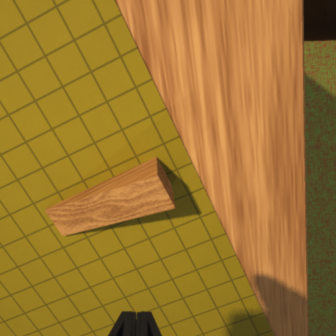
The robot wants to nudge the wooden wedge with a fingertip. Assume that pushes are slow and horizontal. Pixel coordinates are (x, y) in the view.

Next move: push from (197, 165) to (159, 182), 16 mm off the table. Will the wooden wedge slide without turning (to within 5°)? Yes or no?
Yes
